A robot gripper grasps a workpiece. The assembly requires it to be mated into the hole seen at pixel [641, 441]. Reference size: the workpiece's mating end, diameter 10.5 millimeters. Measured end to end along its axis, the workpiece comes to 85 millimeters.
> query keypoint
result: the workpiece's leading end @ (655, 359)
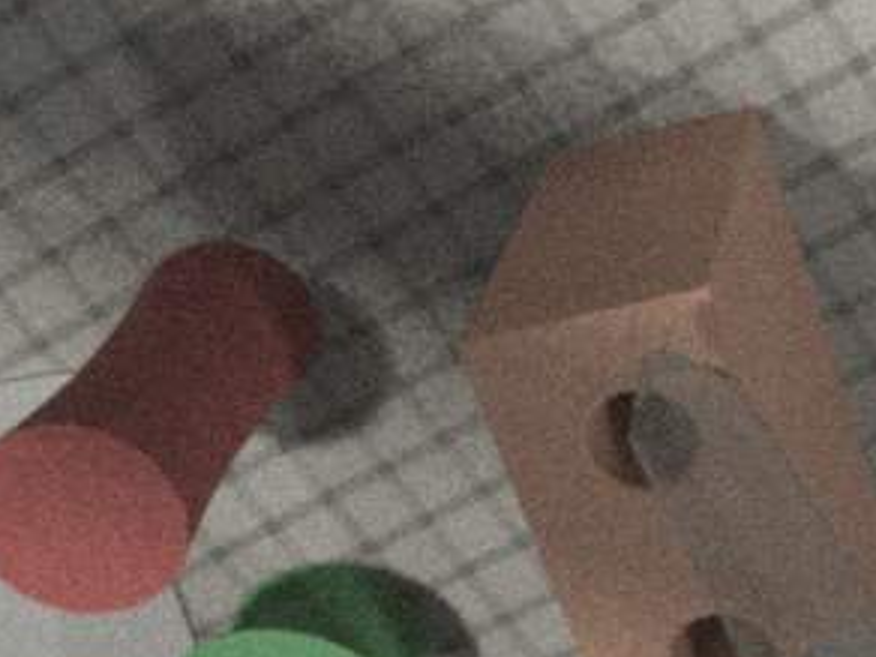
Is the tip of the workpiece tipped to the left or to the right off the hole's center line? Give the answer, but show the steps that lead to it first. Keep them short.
Tip at (655, 359)
30 mm back along its center line: (779, 575)
If it were straight, that would be at (592, 569)
The difference has a component of 182.3 px to the right
At about 13.38 px/mm, that's 182.3 / 13.38 = 13.6 mm
Its back end leans asin(13.6 / 30) = 27° that way, so its tip points to the left
Answer: left
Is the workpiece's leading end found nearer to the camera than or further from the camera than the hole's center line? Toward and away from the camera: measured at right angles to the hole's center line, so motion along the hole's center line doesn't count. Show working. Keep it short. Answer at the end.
Tip at (655, 359), hole at (641, 441)
Gap along the axis ≈ 12.1 mm
Pushed straight in, it lands at (674, 295)
Its miss has a component of 150.3 px nearer to the camera
Scale that way ≈ 8.85 px/mm
Offset = 150.3 / 8.85 = 17.0 mm
Answer: nearer
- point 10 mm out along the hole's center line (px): (624, 501)
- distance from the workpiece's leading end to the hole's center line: 17.0 mm
